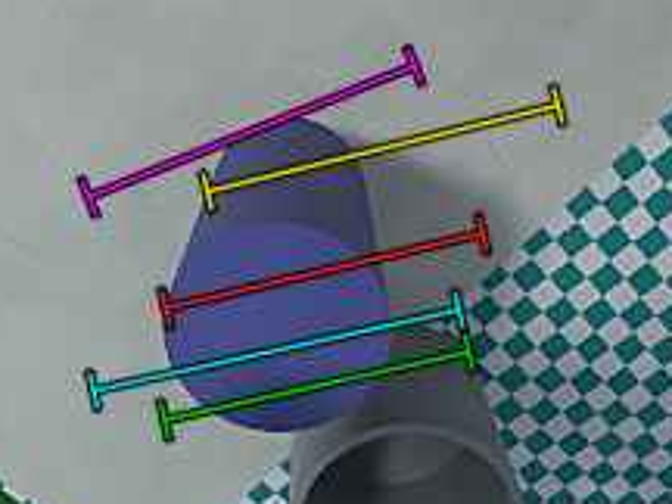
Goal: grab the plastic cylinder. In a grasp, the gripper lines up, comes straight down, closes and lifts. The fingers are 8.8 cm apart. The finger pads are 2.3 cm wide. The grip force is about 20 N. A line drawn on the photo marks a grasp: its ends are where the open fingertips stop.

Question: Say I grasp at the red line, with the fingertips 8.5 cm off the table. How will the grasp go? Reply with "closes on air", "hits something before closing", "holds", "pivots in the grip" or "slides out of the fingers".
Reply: holds
